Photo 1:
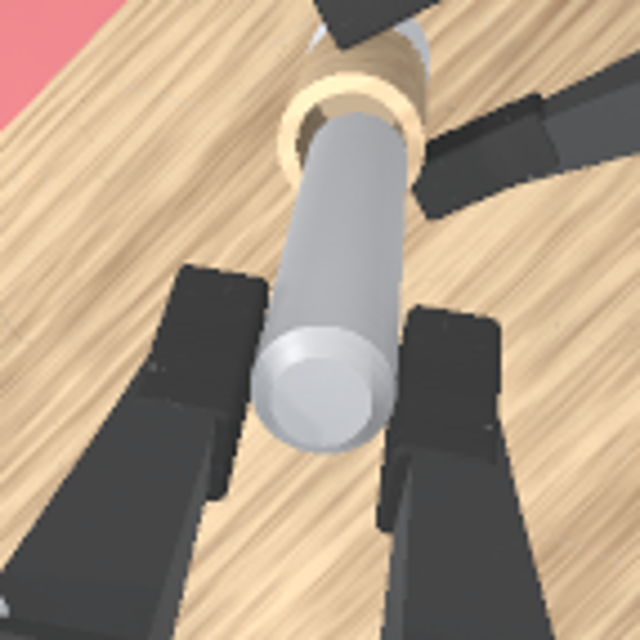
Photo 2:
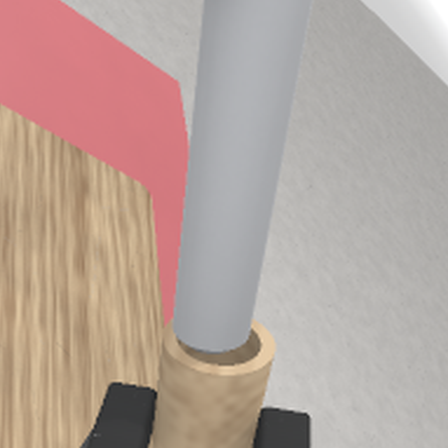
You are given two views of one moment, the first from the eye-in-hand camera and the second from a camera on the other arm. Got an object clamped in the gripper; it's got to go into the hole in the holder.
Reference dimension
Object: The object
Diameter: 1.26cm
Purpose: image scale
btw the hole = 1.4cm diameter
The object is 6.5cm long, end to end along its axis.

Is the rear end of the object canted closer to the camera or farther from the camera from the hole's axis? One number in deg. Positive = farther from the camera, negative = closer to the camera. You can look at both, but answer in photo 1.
0
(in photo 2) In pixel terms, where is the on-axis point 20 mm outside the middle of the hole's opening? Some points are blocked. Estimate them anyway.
(237, 225)
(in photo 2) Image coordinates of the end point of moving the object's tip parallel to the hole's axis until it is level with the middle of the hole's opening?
(209, 339)
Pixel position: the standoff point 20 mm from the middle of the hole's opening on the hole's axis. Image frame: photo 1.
(339, 201)
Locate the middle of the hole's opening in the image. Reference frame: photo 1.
(350, 146)
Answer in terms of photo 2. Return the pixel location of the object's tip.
(209, 338)
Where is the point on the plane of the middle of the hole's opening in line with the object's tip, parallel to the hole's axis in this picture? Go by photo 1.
(358, 155)
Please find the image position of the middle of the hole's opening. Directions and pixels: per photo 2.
(218, 339)
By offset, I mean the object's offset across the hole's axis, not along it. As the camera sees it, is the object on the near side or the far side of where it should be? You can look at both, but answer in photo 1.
the far side
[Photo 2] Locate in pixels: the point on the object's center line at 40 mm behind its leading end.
(247, 73)
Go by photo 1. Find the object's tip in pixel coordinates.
(358, 156)
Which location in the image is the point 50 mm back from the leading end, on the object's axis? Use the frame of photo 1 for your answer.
(332, 326)
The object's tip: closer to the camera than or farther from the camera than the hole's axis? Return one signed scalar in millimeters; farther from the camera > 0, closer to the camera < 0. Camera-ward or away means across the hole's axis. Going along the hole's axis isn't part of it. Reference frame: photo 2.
-0.3
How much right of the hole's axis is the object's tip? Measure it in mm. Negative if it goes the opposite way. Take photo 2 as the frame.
-1.5
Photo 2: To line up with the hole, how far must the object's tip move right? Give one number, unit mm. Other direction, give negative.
1.5
